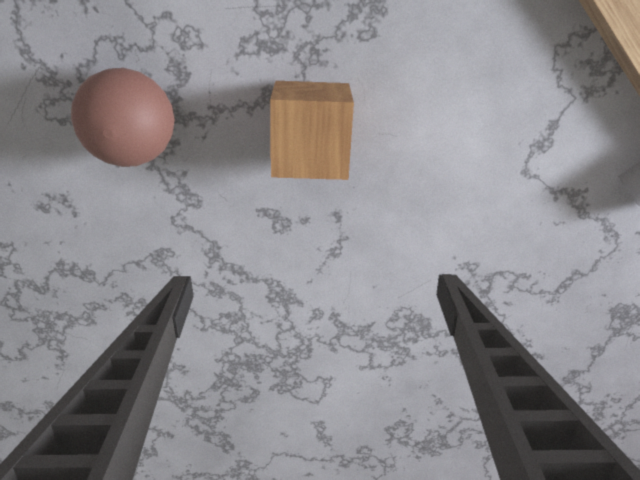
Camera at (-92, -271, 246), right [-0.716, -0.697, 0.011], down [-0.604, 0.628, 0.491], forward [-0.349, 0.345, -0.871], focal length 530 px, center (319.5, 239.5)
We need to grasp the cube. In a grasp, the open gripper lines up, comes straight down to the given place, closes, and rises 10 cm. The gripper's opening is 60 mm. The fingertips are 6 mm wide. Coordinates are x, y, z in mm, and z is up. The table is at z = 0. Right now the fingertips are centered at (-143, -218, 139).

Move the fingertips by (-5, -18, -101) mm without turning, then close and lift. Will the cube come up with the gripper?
No
